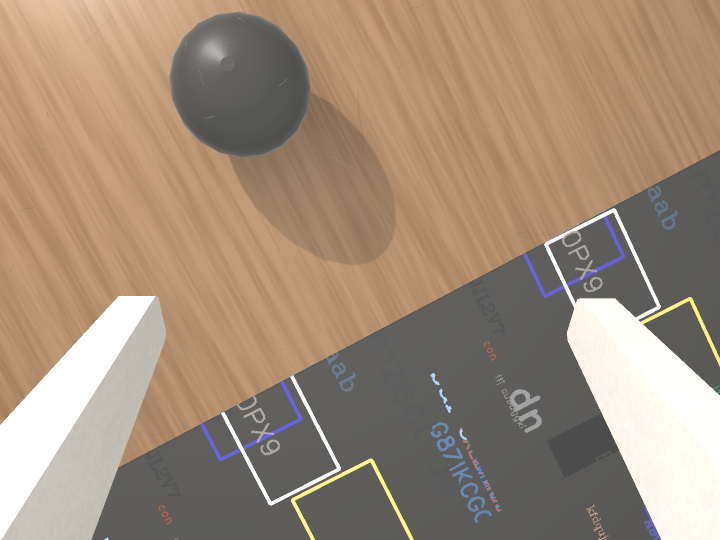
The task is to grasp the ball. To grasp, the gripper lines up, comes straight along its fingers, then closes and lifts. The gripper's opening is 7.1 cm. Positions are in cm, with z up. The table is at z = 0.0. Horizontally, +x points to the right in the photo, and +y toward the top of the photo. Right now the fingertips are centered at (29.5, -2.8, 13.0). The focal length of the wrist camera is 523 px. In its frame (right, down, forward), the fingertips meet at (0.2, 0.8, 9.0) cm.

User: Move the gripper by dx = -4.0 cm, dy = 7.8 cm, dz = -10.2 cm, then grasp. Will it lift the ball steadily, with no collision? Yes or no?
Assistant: Yes

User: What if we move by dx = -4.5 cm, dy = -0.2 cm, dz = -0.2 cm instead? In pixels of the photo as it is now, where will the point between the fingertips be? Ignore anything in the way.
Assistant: (109, 323)

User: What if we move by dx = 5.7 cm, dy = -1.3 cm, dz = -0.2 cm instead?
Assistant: (679, 380)
